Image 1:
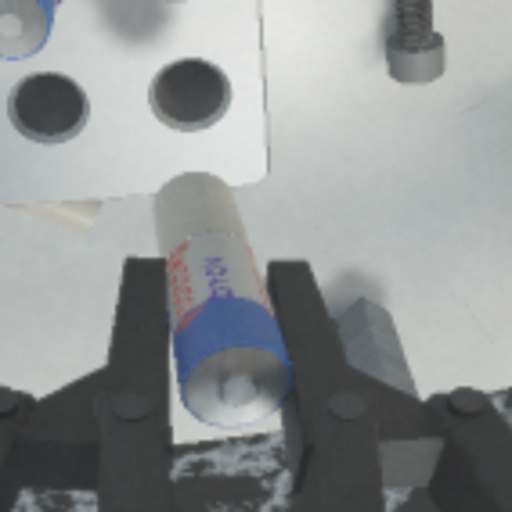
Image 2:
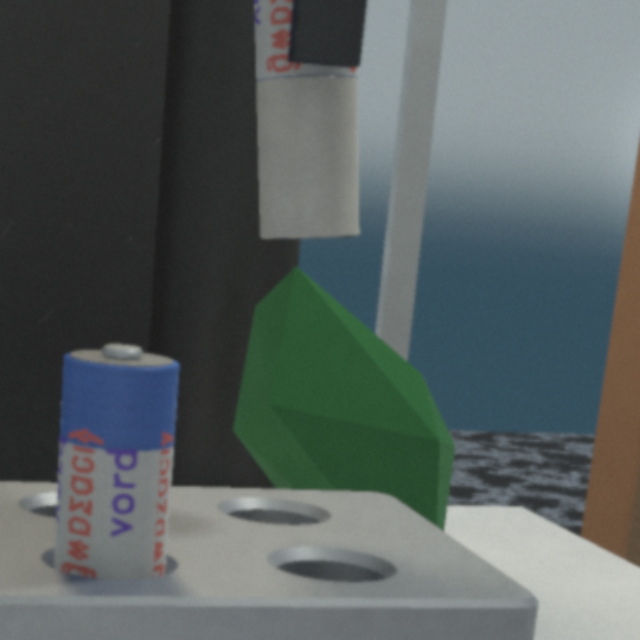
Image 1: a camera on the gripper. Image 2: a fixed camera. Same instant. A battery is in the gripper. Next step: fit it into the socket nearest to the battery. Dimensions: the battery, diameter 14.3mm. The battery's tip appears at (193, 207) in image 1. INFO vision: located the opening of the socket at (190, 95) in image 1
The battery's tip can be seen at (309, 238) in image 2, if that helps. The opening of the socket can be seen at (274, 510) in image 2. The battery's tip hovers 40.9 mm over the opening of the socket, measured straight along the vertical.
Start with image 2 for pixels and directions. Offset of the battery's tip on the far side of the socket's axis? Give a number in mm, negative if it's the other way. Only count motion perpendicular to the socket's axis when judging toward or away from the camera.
-1
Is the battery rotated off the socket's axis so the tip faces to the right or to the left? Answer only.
right
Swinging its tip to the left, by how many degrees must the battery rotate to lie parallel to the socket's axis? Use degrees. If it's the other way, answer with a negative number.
6
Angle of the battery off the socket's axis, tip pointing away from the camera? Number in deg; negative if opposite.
-2
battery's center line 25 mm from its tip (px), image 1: (212, 283)
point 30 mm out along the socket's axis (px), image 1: (198, 168)
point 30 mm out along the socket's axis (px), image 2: (291, 312)
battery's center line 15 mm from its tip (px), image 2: (307, 129)
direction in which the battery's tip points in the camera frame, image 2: [0.03, 0.97, 0.23]
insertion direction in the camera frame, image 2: [-0.08, 0.96, 0.27]
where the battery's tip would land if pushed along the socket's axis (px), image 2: (284, 513)
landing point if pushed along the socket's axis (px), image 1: (183, 101)
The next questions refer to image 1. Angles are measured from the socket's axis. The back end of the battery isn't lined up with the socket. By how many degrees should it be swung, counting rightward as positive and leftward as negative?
-4°
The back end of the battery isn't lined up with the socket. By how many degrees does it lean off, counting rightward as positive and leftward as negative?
+4°
